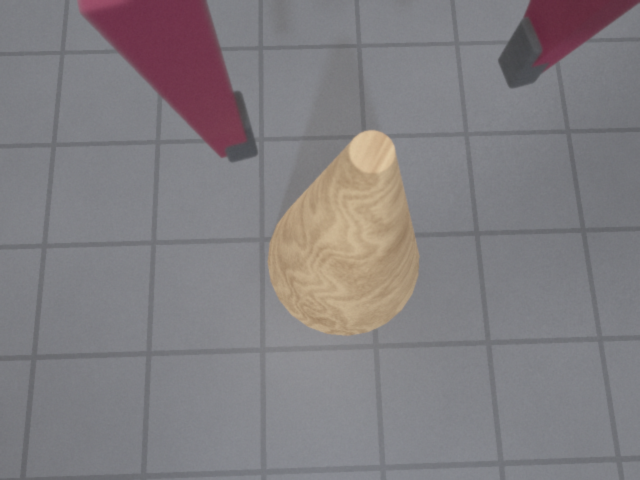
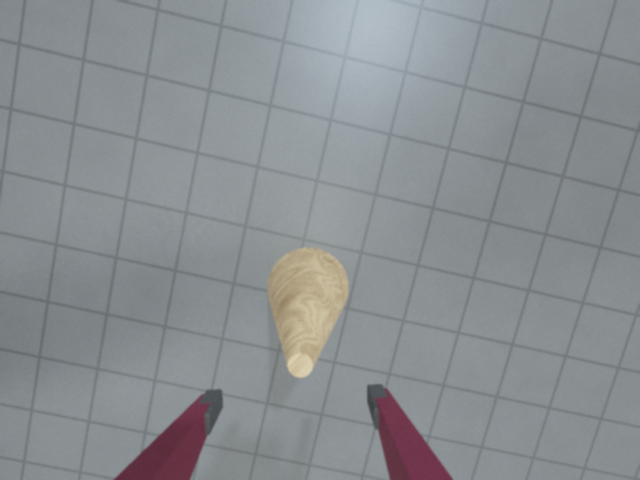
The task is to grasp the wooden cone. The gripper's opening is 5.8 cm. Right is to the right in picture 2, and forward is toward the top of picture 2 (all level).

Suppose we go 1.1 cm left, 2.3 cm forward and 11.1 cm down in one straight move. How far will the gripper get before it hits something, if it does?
About 8.5 cm
